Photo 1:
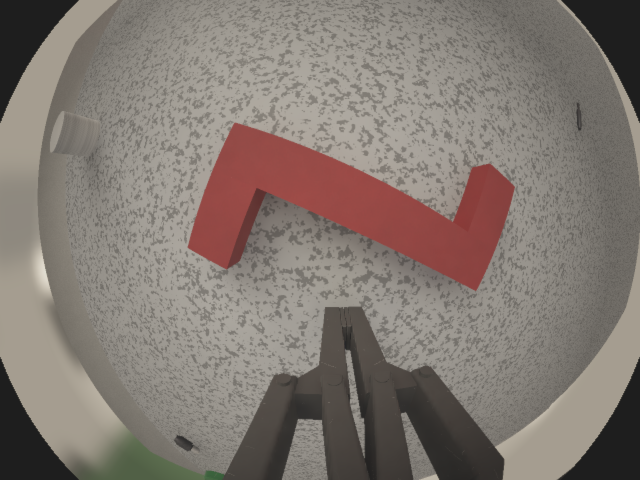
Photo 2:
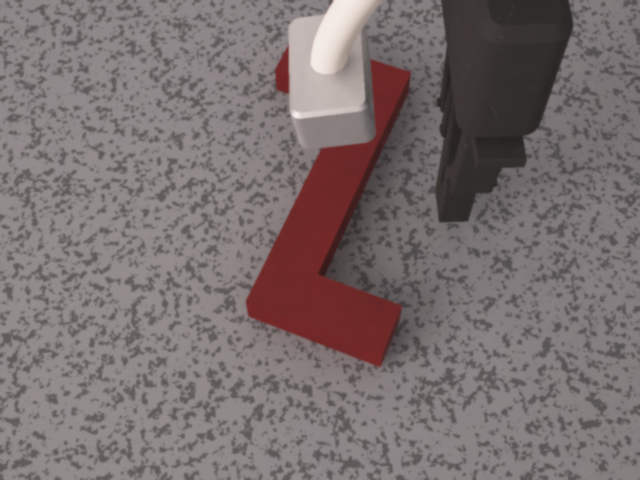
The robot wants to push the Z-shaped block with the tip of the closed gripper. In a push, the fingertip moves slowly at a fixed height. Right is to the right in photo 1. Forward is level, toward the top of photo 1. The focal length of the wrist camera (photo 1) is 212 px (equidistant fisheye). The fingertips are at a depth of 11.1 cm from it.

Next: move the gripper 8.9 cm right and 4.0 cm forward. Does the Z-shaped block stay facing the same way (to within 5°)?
No.

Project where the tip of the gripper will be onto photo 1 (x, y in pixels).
(485, 247)

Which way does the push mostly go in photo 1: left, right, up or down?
right
